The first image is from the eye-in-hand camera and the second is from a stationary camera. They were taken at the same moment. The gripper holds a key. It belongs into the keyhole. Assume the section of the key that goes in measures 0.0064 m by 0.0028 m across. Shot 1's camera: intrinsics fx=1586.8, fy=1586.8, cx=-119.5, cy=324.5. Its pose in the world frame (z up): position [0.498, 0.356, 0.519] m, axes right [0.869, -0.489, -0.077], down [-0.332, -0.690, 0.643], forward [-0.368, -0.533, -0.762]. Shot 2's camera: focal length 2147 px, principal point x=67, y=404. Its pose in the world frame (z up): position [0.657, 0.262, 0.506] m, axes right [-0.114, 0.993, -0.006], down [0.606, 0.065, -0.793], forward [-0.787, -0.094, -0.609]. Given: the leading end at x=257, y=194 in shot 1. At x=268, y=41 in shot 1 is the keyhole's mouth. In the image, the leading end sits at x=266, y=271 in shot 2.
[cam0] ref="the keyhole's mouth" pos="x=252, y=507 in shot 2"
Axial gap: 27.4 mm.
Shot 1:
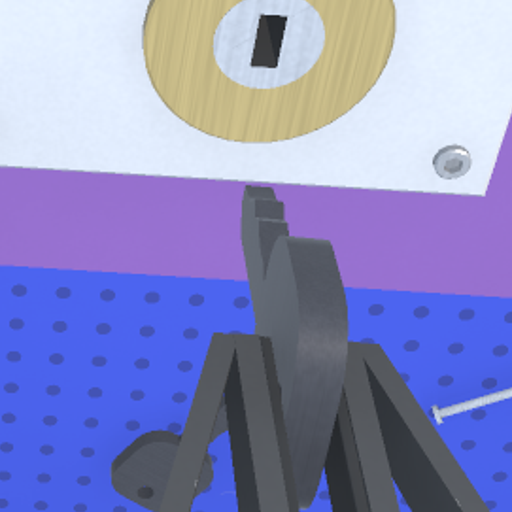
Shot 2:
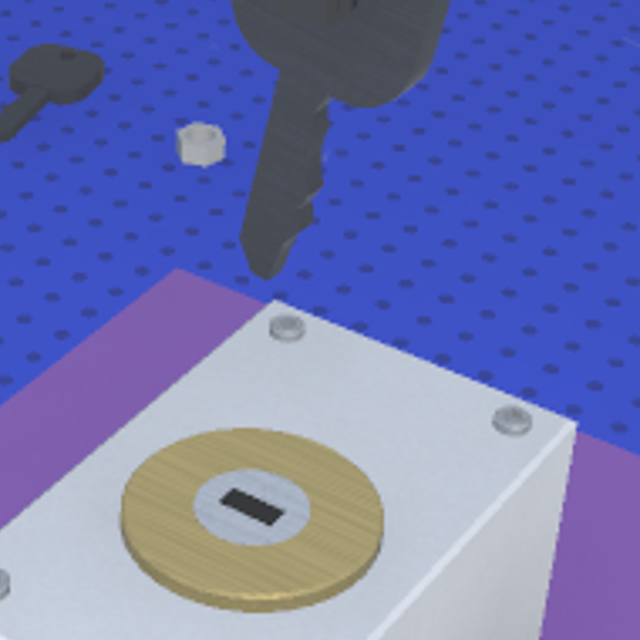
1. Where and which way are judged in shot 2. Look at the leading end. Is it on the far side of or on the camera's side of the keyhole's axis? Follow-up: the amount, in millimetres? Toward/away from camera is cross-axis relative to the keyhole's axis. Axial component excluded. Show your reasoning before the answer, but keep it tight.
Shot 2: leading end at x=266, y=271, keyhole at x=252, y=507
Shot 1: leading end at x=257, y=194, keyhole at x=268, y=41
Let g be the gap along the axis, d the offset away from shot 2's camera, and s the offset to the right in shot 2
s ≈ 0.0 mm
In shot 2 it looks 23.7 mm out along the axis: 0.76 g + 0.64 d = 23.7
In shot 1 it looks -4.2 mm across the axis (right is positive): -0.98 d - 0.19 s = -4.2
Solving: g = 27.6 mm, d = 4.3 mm
Answer: Far side, 4.3 mm
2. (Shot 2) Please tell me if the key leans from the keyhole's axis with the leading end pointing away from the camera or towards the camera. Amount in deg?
Away, 3°
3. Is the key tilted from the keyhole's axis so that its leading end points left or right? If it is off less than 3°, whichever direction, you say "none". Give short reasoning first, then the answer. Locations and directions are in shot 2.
Leading end at x=266, y=271
20 mm back along its center line: x=309, y=104
If it were straight, that would be at x=277, y=96
The difference has a component of 32.5 px right
At about 10.62 px/mm, that's 32.5 / 10.62 = 3.1 mm
Its back end leans asin(3.1 / 20) = 9° that way, so its leading end points left
Answer: Left
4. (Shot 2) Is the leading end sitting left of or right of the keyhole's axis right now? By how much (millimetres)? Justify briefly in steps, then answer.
Leading end at x=266, y=271, keyhole at x=252, y=507
Gap along the axis ≈ 27.4 mm
Pushed straight in, it lands at x=253, y=481
Its miss has a component of 0.4 px right
Scale that way ≈ 9.34 px/mm
Offset = 0.4 / 9.34 = 0.0 mm
Answer: 0.0 mm
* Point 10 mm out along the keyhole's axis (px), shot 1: x=278, y=88
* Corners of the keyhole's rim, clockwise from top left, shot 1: x=260, y=14, x=287, y=15, x=276, y=68, x=249, y=66
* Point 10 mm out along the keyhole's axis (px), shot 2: x=256, y=433
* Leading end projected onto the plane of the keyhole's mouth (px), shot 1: x=232, y=56
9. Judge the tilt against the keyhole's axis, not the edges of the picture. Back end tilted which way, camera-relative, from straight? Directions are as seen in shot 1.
Toward the camera.
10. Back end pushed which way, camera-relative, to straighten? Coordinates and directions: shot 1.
Away from the camera.
